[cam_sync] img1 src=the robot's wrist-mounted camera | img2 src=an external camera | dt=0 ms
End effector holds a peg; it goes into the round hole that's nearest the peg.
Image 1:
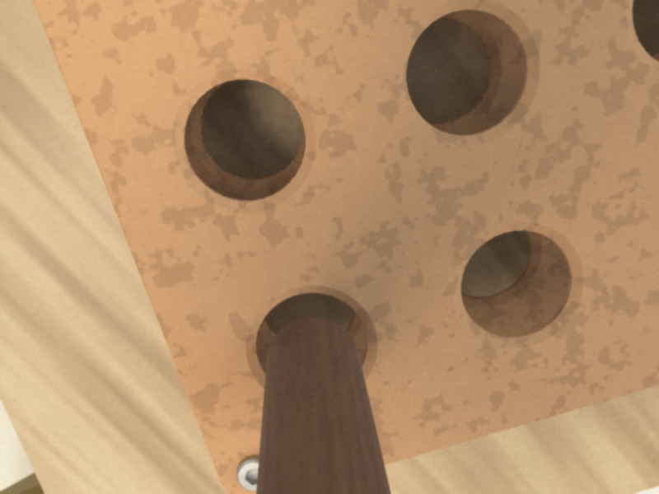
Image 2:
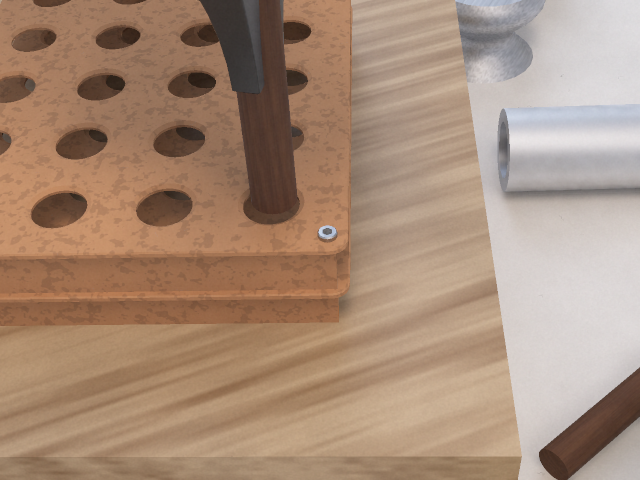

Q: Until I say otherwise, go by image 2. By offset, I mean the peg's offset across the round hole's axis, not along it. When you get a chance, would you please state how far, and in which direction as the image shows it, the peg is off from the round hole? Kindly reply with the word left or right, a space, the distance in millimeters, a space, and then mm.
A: right 1 mm

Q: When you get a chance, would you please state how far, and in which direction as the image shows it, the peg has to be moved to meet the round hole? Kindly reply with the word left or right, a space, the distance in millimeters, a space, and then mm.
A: left 1 mm
